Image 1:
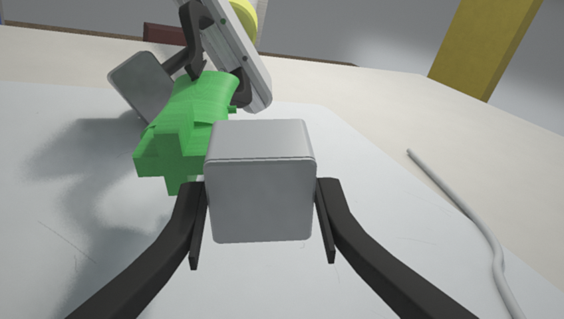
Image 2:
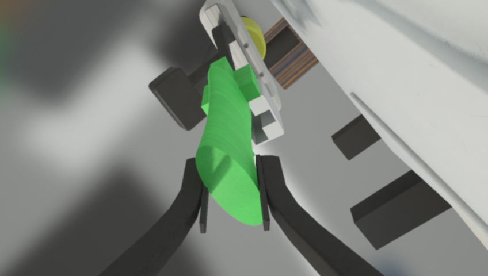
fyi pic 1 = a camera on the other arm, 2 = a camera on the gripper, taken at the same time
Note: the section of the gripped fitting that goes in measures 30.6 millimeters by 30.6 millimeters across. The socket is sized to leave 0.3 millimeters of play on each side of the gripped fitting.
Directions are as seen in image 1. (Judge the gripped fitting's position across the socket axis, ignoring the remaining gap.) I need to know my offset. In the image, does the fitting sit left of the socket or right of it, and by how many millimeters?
Left of it, 32.6 mm

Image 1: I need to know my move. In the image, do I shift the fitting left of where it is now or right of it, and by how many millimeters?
Right of it, 32.6 mm

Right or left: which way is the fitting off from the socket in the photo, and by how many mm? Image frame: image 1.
Left, 32.6 mm

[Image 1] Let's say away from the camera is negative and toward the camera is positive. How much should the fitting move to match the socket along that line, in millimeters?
+10.6 mm

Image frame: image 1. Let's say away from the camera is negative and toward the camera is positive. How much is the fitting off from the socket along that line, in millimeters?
-10.6 mm

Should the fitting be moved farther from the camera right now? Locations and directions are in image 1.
No
